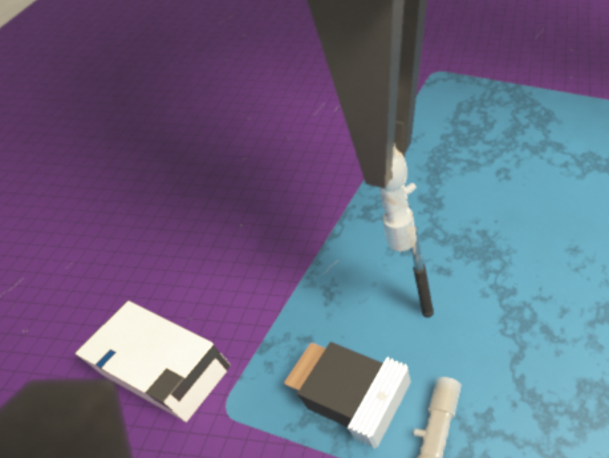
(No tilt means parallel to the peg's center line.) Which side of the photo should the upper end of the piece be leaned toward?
The left.
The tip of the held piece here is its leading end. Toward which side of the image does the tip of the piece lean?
Left
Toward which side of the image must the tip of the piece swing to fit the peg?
Right
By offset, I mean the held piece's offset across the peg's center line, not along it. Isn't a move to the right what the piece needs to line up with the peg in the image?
Yes
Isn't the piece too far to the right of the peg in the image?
No
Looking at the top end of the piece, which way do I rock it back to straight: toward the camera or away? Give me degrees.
Toward the camera, 3°
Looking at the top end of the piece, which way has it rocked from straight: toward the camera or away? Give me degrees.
Away from the camera, 3°
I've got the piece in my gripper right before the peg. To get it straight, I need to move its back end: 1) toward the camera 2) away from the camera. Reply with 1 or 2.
1
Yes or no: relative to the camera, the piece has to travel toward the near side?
No
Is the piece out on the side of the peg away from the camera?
No
